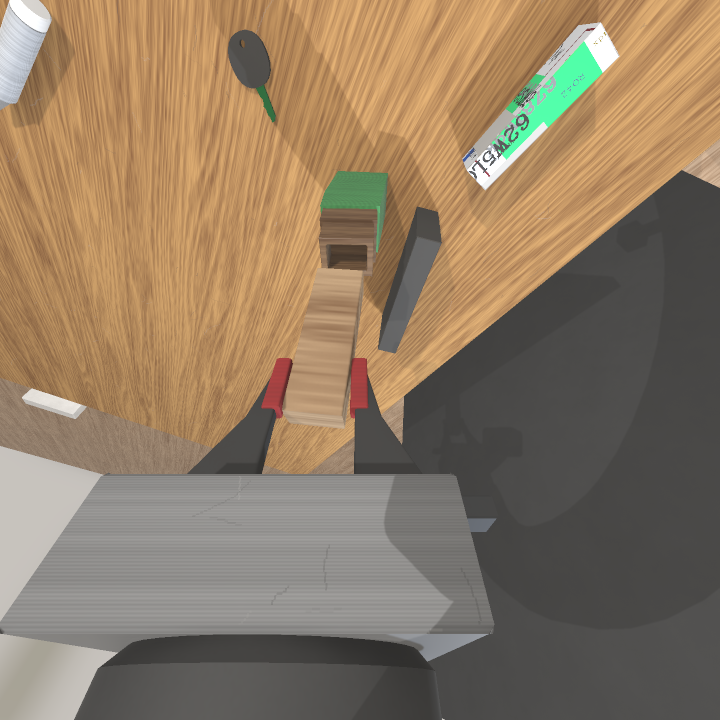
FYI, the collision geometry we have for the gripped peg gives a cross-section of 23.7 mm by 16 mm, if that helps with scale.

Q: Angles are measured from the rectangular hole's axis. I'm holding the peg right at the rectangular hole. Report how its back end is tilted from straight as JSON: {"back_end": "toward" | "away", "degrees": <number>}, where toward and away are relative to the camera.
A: {"back_end": "away", "degrees": 13}
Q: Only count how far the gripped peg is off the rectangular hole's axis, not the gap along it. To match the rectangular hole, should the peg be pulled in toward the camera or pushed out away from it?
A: Pushed out
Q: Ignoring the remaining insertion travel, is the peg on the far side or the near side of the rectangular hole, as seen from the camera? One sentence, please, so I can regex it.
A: It is on the near side.
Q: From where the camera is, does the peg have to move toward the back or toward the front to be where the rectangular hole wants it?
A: back
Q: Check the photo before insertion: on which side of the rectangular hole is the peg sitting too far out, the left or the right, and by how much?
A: The left, 1.4 mm
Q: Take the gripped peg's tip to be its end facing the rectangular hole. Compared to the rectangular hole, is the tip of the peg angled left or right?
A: Right.
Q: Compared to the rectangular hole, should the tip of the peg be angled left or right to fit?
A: Left.
